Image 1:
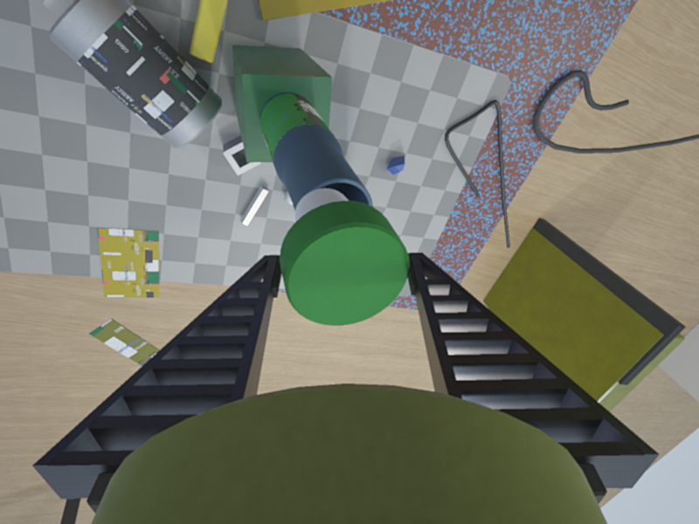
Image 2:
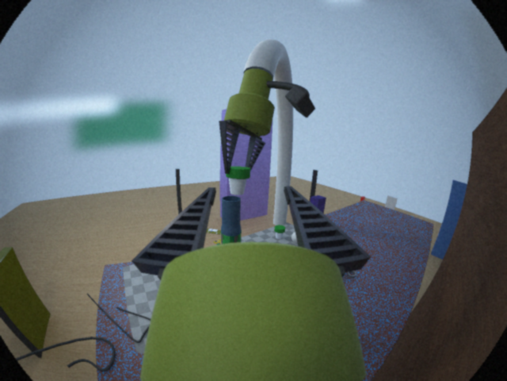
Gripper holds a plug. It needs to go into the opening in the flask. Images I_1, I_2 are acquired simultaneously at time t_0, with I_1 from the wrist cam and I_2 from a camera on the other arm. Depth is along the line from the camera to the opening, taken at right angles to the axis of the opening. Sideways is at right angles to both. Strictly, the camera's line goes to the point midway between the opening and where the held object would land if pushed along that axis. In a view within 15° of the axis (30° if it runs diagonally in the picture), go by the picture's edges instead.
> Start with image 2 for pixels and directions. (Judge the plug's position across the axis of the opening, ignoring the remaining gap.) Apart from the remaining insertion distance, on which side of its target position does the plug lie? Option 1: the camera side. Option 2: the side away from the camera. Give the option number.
2
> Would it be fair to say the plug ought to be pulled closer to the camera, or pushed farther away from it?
pulled
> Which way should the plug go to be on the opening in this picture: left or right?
left
